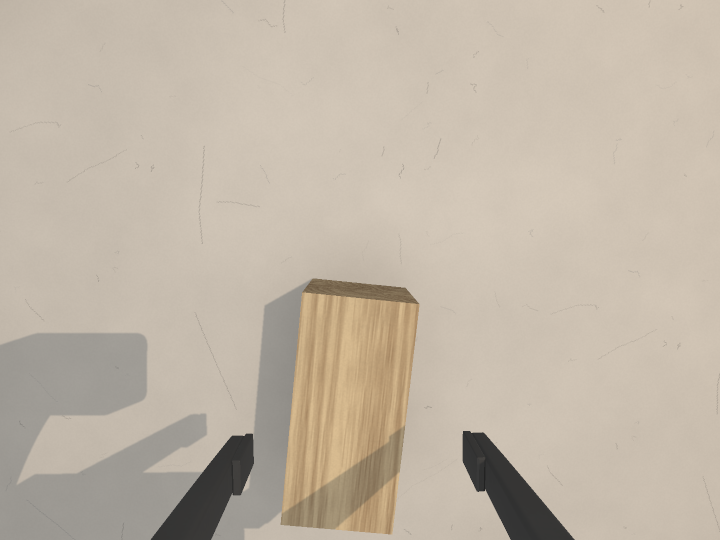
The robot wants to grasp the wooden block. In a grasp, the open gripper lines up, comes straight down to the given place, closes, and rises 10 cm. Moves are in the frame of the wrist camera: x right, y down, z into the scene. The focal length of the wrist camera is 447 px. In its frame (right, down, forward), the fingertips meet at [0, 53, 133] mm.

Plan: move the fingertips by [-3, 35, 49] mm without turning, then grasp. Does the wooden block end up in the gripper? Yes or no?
Yes

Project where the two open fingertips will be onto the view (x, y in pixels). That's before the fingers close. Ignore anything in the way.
[273, 487] and [426, 485]

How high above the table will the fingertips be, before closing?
23 mm

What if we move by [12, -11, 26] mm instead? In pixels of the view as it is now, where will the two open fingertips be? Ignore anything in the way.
[305, 388] and [480, 386]

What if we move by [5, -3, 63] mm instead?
[298, 384] and [439, 382]
